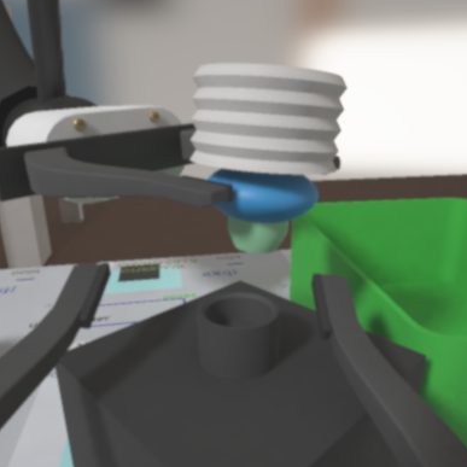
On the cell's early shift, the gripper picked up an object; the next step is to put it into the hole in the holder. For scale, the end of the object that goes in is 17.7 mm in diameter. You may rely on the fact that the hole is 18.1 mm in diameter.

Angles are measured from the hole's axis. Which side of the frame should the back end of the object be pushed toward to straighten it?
Left

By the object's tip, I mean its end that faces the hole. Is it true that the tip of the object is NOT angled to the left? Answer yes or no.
no

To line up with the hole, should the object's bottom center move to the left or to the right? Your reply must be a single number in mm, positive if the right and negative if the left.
-5

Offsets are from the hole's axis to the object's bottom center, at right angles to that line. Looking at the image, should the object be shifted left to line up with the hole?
Yes

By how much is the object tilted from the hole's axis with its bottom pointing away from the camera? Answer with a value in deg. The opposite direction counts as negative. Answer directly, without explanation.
-3

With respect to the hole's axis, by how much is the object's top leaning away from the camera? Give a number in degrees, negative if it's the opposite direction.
3

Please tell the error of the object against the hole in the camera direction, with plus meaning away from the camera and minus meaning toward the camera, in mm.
+16 mm

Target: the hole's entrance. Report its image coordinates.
(238, 308)

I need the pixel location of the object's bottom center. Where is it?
(255, 246)

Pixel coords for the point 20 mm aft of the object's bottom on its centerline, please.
(261, 179)

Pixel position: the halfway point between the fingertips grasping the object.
(284, 179)

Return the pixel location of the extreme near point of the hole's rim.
(237, 325)

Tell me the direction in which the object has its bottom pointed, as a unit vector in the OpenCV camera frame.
[-0.07, 0.95, 0.29]

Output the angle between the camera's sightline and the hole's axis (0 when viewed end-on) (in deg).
62

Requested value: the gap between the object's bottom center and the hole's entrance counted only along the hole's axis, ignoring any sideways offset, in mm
12

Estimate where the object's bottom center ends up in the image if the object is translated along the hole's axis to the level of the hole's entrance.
(255, 284)

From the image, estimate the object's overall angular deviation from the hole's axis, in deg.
5
